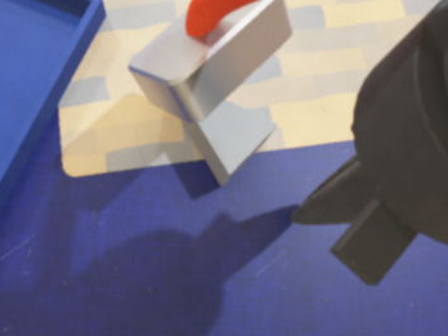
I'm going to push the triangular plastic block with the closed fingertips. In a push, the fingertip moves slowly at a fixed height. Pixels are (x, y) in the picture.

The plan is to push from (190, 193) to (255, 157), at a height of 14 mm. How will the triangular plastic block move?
It slides, and turns counterclockwise by about 50° (seen from above).
